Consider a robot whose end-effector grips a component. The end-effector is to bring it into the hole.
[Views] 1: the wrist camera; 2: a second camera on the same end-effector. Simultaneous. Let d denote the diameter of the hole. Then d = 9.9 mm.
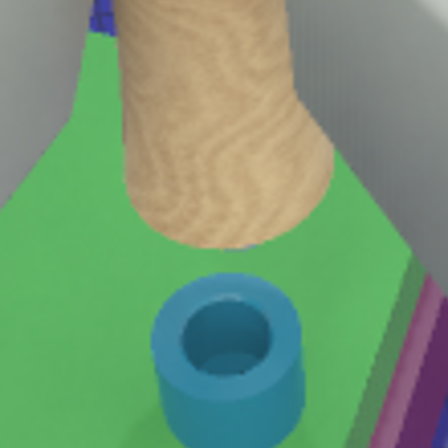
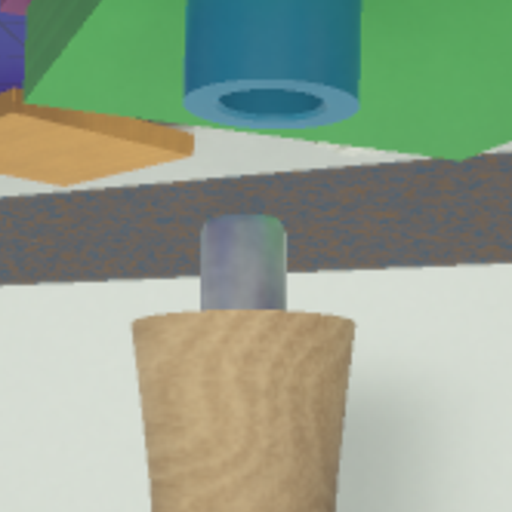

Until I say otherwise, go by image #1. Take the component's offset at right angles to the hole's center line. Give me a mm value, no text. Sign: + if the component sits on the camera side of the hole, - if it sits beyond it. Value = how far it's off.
-7.0
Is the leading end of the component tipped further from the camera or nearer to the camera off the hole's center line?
further
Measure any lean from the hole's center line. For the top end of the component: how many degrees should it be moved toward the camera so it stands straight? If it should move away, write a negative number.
-1.6°
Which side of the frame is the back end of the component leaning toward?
Left
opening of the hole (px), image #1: x=225, y=334
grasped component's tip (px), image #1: x=238, y=223
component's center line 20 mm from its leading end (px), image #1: x=219, y=102
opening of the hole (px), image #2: x=271, y=106
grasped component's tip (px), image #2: x=243, y=221
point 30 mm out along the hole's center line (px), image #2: x=262, y=419
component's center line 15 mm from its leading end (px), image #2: x=243, y=369
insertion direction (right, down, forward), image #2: [0.03, -1.00, 0.05]
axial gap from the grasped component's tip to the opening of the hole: 0.99 cm
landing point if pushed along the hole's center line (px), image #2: x=246, y=125
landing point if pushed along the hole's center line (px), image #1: x=245, y=279
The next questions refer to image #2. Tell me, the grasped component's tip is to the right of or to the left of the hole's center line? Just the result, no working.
left
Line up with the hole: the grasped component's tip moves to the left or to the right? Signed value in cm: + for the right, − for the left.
0.24
